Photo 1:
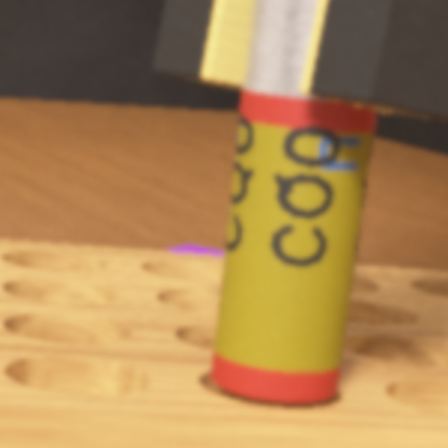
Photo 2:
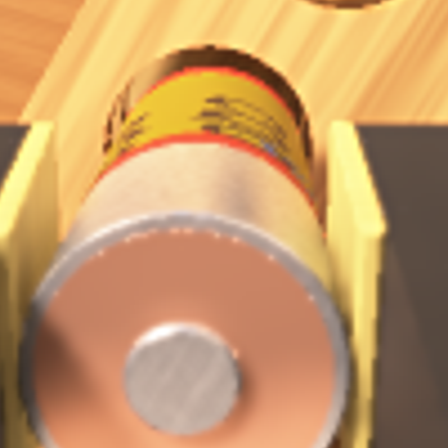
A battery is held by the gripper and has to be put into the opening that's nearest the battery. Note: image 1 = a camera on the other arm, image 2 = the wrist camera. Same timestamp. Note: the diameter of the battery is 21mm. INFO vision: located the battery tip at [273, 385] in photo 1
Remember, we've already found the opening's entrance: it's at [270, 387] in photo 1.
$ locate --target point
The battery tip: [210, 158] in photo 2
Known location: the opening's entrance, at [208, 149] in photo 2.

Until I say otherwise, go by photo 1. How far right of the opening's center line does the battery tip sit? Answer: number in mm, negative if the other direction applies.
0.5
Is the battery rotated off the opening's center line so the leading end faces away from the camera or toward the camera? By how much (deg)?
toward, 0.1°
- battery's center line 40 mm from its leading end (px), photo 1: [304, 139]
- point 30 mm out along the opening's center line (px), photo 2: [199, 210]
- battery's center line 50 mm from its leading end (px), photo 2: [194, 284]
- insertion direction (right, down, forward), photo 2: [0.02, -0.27, 0.96]
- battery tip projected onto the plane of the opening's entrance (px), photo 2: [210, 157]
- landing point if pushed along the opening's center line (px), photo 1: [273, 386]
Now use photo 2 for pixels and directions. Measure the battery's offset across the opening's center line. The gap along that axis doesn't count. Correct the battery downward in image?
No
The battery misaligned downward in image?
Yes
